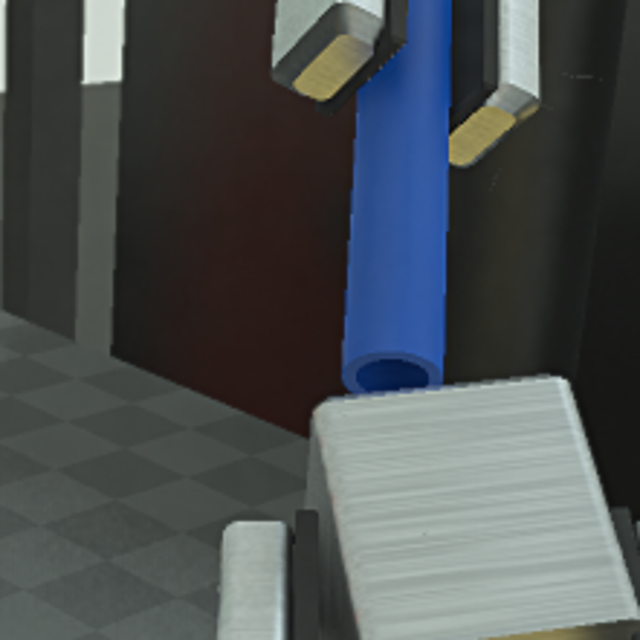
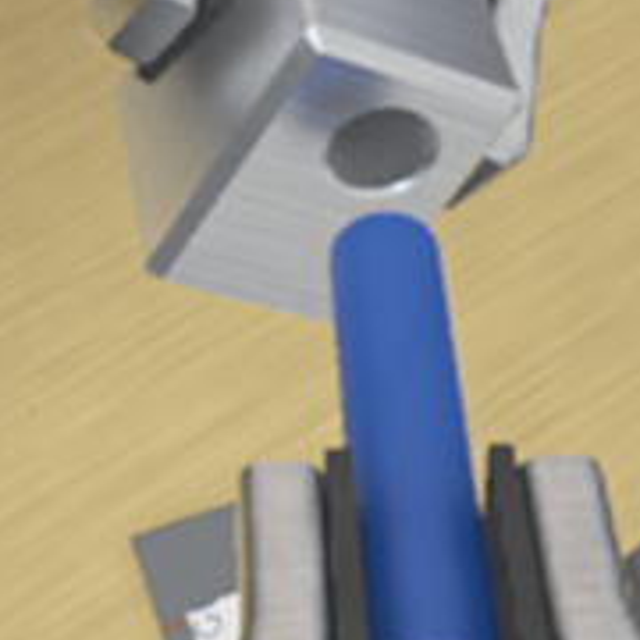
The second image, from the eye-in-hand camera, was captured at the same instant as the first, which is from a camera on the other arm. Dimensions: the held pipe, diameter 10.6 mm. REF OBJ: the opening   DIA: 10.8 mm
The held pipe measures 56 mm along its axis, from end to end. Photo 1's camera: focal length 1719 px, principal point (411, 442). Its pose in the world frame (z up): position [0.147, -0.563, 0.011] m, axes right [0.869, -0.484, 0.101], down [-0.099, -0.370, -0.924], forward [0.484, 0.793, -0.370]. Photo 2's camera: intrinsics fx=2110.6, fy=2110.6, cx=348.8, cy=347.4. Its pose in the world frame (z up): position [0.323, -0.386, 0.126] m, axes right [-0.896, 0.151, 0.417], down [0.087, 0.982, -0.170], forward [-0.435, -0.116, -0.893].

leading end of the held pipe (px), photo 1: (392, 378)
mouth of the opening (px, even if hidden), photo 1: (417, 439)
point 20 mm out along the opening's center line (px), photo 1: (379, 286)
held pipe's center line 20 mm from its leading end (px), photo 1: (398, 224)
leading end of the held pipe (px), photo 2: (384, 257)
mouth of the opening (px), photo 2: (381, 152)
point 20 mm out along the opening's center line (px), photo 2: (426, 303)
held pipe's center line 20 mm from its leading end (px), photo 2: (399, 390)
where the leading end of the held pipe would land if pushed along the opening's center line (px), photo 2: (362, 180)
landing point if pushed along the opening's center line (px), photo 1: (412, 461)
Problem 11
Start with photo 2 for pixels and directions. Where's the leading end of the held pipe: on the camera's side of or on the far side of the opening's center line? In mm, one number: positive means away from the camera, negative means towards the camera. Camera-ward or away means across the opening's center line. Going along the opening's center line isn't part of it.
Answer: 2.9
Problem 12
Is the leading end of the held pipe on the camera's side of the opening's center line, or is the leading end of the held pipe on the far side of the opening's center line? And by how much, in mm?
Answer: 2.9 mm to the far side
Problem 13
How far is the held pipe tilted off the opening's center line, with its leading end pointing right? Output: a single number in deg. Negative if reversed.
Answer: 5
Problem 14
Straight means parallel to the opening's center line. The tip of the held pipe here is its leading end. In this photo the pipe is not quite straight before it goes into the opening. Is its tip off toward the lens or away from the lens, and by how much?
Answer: Away from the lens, 13°
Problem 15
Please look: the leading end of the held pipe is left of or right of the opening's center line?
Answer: left
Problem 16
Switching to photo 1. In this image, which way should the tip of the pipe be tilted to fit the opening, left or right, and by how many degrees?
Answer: Right, 13 degrees
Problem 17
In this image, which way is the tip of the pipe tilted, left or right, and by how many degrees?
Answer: Left, 13 degrees
